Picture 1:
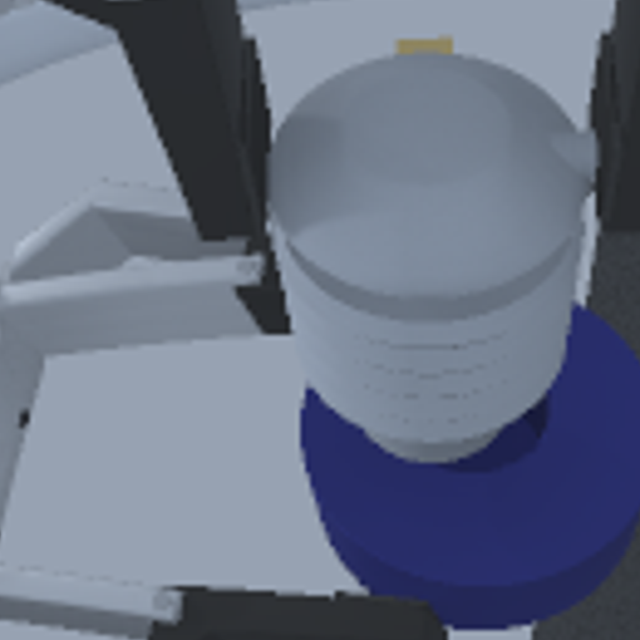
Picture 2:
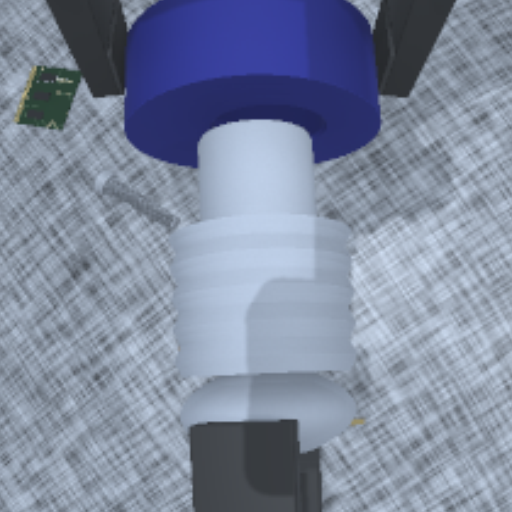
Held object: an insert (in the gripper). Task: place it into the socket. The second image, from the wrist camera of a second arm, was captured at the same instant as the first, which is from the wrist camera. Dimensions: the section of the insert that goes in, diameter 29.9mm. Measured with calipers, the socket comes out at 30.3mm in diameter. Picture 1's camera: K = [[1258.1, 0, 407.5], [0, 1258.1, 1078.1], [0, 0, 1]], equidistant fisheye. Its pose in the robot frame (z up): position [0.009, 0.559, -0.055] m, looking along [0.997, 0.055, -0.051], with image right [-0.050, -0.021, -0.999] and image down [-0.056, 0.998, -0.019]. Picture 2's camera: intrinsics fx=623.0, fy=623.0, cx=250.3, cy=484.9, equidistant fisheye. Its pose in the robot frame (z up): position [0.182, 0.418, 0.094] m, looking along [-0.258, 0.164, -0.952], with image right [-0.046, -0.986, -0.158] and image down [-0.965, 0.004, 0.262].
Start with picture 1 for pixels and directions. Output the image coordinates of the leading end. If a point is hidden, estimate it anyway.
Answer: (432, 398)
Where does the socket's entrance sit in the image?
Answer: (473, 401)
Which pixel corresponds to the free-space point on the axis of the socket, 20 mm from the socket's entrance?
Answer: (473, 353)
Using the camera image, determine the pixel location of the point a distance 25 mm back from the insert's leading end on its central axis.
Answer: (431, 333)
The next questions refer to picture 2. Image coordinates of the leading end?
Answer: (254, 140)
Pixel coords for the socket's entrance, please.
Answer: (268, 128)
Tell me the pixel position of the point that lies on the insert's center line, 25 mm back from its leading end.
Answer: (259, 228)
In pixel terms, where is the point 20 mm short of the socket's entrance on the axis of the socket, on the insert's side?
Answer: (271, 193)
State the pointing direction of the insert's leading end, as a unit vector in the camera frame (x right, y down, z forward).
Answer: [-0.05, -0.98, -0.18]
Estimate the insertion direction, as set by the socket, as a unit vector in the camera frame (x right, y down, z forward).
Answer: [-0.03, -0.99, -0.17]
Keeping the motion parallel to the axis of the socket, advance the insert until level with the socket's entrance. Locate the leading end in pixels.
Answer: (253, 118)
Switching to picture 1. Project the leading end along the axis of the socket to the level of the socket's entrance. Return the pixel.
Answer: (433, 413)
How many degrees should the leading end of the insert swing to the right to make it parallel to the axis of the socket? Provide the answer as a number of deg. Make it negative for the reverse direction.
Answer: 1
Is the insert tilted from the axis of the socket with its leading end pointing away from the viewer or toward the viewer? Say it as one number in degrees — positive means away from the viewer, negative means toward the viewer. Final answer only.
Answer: -1
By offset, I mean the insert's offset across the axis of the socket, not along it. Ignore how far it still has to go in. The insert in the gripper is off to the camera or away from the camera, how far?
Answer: To the camera, 2.6 mm.
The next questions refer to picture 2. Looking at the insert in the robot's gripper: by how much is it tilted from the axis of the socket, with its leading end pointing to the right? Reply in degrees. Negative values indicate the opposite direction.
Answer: -1
